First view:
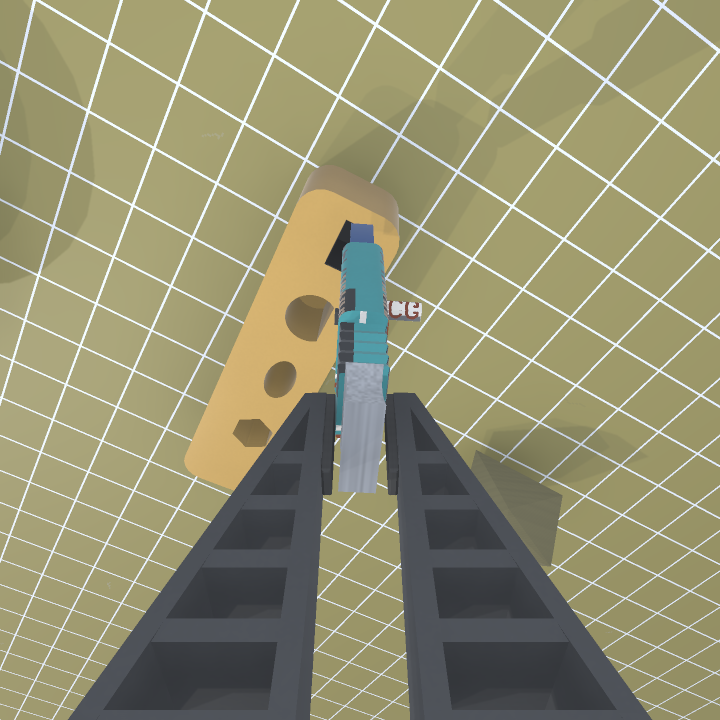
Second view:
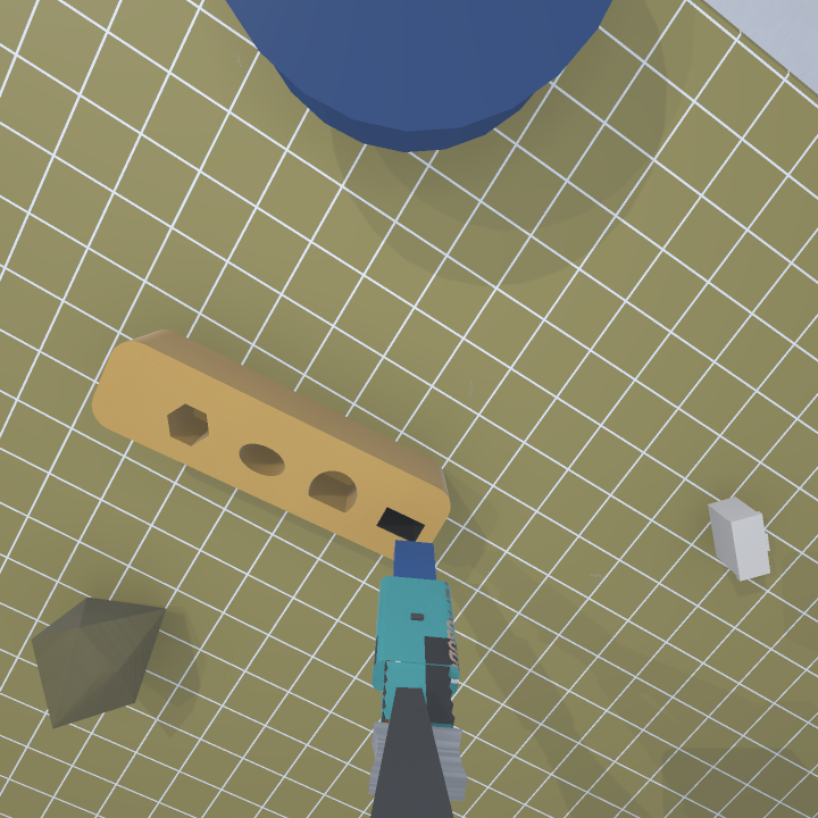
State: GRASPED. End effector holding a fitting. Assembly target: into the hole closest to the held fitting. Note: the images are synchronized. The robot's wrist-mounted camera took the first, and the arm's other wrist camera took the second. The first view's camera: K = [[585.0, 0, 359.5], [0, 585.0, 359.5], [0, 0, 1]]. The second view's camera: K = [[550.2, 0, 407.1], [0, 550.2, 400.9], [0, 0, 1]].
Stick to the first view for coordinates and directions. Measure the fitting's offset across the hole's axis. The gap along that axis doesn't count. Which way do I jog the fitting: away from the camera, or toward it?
away

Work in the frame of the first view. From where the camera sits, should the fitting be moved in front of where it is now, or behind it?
behind

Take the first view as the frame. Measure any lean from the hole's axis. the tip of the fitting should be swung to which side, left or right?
right

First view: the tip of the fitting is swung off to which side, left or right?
left

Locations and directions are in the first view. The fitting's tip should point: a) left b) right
b

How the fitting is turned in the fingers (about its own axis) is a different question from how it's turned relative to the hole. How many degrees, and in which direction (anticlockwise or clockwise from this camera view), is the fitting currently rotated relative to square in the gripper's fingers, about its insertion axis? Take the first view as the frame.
4°, clockwise

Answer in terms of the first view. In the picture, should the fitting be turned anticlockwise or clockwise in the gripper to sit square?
anticlockwise

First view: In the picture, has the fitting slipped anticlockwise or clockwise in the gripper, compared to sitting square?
clockwise

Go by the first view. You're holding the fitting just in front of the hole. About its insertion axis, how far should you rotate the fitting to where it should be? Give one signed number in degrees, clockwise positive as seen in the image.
+22°

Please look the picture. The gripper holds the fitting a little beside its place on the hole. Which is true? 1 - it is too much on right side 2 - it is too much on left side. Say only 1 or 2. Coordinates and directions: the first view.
1
